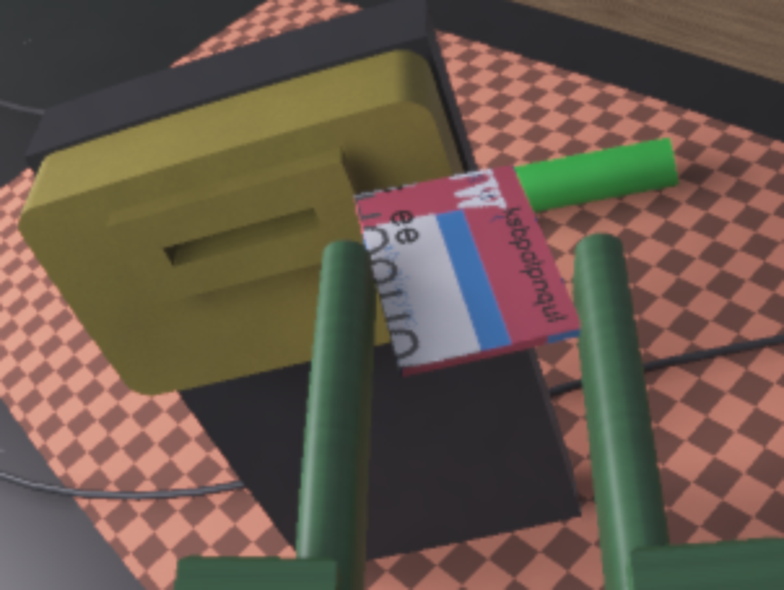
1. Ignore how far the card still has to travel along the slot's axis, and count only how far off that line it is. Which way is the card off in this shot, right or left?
It's off to the right.
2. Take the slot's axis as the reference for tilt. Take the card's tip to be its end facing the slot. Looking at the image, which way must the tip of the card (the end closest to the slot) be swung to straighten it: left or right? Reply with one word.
right
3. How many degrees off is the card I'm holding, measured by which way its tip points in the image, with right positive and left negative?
-11.0°
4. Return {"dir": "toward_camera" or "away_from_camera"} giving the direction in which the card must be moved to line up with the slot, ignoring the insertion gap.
{"dir": "away_from_camera"}
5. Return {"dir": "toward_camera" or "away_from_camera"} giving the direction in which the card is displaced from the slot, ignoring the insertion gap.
{"dir": "toward_camera"}
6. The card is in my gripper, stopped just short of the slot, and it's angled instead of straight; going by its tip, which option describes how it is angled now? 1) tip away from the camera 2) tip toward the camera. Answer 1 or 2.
2
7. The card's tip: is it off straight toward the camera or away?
Toward, by 4.7°.
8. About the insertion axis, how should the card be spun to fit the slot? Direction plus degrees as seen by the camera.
CCW 12.4°
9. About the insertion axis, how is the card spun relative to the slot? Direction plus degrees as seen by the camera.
CW 12.4°
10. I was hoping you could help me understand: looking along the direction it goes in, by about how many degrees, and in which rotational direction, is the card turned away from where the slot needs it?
12.4° clockwise
